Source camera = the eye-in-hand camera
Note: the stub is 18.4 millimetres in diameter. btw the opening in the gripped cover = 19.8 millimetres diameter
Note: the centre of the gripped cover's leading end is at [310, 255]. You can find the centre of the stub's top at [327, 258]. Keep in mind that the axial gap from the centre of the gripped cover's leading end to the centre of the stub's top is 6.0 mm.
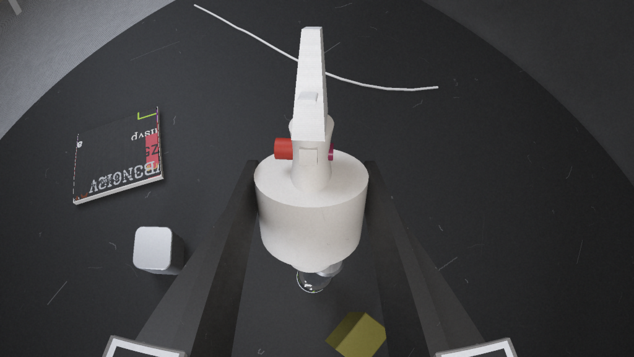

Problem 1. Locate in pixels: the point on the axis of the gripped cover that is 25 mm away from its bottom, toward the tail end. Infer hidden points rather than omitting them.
[310, 214]

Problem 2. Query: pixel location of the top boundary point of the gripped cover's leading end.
[310, 238]

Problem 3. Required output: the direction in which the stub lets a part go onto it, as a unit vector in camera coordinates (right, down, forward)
[-0.09, 0.43, 0.90]

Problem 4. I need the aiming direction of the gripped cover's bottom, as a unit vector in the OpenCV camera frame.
[-0.01, 0.85, 0.53]

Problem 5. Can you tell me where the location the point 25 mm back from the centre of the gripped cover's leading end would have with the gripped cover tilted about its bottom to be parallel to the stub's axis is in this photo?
[315, 243]

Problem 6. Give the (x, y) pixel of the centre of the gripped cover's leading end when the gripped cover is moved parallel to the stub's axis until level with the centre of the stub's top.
[309, 257]

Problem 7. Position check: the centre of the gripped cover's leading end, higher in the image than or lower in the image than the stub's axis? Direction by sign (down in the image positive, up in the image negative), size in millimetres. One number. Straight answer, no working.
-0.5

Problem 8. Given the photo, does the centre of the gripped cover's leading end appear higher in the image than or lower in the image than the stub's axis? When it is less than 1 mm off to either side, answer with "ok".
ok

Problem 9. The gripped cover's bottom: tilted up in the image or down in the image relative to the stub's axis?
Down

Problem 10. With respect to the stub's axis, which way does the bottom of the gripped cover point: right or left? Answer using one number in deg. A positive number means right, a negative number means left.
3.6

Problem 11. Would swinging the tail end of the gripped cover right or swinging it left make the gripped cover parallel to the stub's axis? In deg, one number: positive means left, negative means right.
-3.6

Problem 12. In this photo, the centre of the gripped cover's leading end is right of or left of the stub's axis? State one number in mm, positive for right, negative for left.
-8.8

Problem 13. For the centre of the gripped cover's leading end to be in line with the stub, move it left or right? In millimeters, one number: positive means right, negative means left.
8.8
